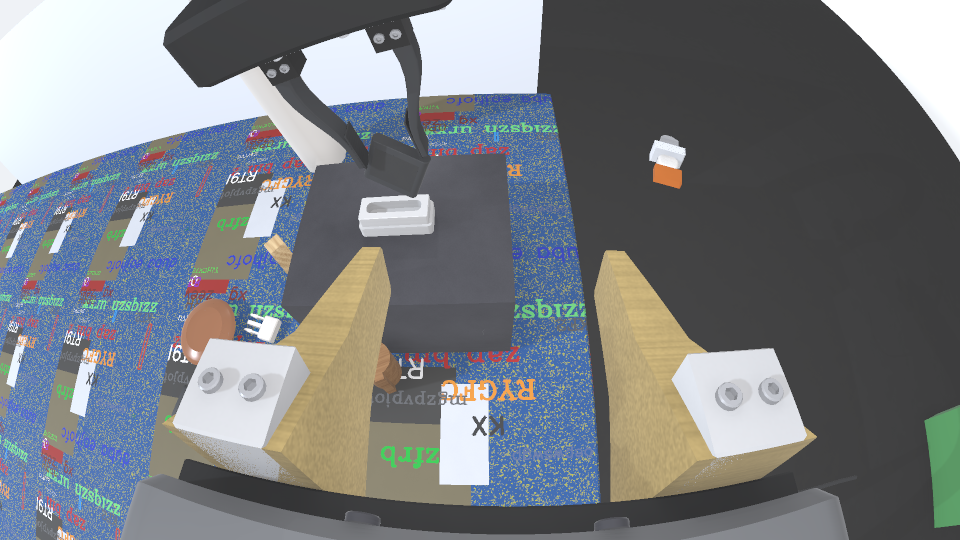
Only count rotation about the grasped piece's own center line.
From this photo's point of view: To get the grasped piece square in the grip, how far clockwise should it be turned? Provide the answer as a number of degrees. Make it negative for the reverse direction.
-16.5
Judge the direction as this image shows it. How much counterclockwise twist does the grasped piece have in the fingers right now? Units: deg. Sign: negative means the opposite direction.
-16.5
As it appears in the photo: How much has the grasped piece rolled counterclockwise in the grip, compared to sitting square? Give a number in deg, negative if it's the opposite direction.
-16.5
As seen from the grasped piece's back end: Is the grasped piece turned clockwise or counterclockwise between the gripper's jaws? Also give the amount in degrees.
Clockwise, 16.5°
